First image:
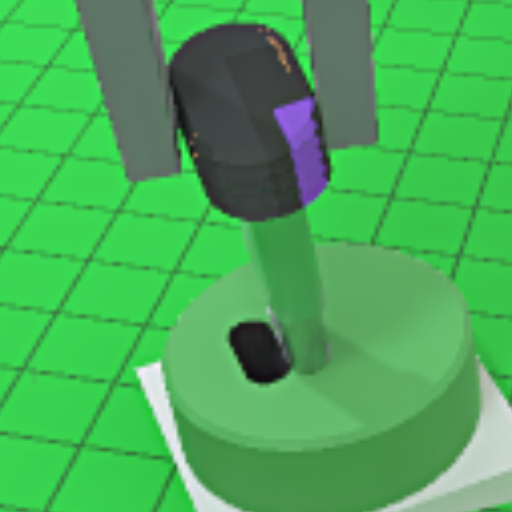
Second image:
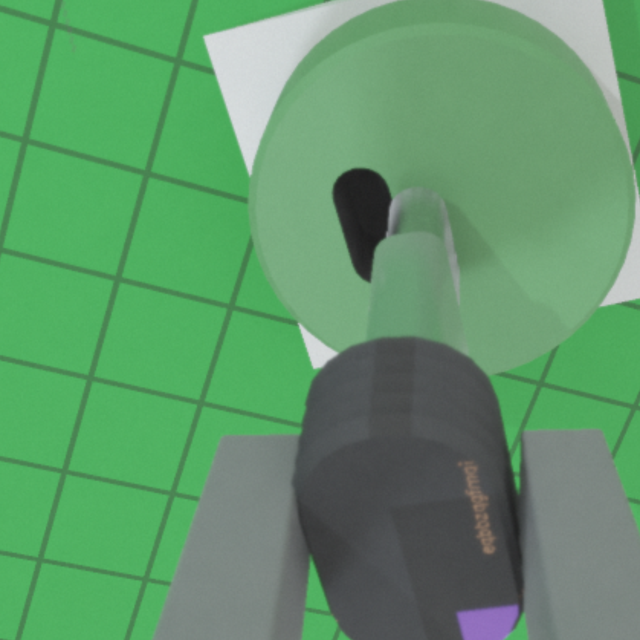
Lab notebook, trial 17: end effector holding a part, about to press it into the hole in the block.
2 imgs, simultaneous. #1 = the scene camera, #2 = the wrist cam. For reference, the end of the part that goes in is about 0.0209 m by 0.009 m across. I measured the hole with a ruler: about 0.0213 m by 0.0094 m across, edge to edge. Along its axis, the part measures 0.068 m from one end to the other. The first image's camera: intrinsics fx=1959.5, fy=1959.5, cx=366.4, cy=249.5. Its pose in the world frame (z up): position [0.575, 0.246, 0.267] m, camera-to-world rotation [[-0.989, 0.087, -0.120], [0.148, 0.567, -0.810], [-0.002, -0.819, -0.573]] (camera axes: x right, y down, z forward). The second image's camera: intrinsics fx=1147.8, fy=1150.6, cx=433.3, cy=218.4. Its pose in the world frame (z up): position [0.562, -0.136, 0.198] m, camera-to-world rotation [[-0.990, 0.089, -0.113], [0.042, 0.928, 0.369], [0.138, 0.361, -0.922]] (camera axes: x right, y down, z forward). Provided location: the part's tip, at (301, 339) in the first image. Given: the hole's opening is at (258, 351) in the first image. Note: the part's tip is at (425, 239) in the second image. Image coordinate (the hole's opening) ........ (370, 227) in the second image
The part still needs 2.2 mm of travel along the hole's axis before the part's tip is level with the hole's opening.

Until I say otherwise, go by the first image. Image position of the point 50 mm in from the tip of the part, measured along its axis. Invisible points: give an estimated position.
(257, 157)
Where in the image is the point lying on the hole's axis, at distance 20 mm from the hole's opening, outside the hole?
(241, 274)
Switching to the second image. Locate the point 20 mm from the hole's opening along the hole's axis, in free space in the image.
(363, 282)
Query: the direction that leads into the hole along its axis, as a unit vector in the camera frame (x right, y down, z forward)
[0.00, -0.40, 0.92]
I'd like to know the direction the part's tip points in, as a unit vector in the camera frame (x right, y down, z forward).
[0.02, -0.51, 0.86]
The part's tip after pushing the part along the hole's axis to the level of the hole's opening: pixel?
(425, 234)
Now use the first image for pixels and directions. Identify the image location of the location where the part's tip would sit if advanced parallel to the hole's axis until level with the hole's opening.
(303, 347)
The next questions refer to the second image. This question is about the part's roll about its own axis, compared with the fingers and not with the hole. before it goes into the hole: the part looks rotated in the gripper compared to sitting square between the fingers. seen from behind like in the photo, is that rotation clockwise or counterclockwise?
counterclockwise
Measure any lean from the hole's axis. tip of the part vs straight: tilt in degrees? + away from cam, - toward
-7°
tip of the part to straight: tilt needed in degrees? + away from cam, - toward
+7°
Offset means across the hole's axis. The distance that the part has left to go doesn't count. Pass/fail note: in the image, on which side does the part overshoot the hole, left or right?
Right
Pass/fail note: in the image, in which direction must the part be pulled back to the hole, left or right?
Left
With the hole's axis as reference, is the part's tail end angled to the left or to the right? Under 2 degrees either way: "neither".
neither
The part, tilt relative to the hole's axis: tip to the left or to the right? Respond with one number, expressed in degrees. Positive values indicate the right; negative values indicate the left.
0
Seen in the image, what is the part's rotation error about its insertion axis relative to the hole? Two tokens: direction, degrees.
clockwise 3
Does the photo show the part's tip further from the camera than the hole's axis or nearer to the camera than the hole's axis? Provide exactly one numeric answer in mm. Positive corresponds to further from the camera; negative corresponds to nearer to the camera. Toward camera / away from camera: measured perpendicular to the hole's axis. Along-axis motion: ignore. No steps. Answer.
+0.5
